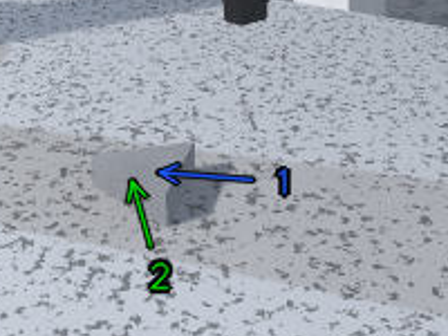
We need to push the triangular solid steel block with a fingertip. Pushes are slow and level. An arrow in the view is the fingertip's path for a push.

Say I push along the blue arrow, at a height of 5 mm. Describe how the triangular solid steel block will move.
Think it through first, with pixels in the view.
The push goes from [252, 179] to [160, 172].
In the view, it goes mostly left.
The center of mass is at [151, 178]. Projected to the push's height, it's at [151, 183].
The push's line passes above the center of mass.
Pushing left, above the center of mass, turns it counterclockwise.
Answer: It slides, and turns counterclockwise by about 35° (seen from above).
